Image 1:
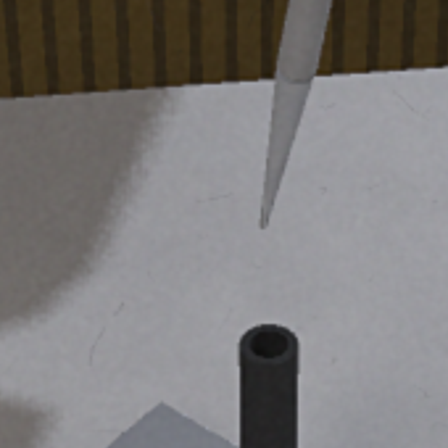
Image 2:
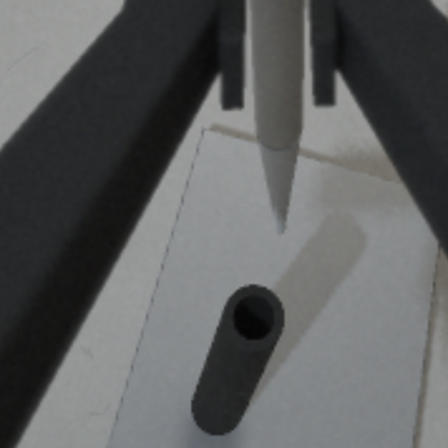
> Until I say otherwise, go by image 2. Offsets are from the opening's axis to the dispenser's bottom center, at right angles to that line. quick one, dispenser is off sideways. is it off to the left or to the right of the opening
to the left
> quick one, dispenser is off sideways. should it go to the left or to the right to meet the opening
to the right
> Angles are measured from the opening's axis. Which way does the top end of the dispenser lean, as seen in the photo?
Left
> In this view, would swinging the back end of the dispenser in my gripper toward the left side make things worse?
Yes
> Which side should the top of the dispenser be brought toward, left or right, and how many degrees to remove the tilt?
Right, 9°
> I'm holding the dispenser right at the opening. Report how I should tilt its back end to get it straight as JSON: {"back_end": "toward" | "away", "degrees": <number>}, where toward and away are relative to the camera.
{"back_end": "away", "degrees": 4}
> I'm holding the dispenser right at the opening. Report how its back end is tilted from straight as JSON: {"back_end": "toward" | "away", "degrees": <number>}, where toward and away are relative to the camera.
{"back_end": "toward", "degrees": 4}
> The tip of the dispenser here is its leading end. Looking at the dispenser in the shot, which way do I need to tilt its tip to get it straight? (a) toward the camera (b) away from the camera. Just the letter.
a
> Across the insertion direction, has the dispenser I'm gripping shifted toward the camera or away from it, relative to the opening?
It has shifted away from the camera.
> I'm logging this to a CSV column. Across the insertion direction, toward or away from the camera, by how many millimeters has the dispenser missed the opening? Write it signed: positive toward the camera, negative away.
-3
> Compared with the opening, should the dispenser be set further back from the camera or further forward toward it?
Further forward
